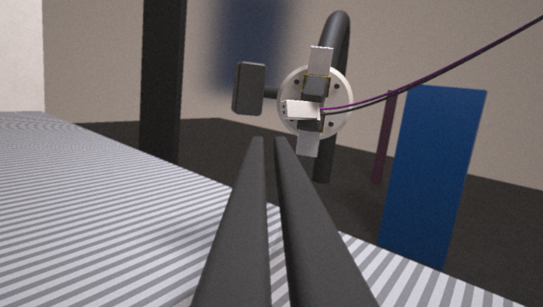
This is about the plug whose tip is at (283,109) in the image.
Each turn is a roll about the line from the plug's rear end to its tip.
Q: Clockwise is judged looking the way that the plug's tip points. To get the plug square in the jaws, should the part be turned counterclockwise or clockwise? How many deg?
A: counterclockwise, 18°

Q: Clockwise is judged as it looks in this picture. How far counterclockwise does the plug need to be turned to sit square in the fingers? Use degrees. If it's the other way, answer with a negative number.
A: -18
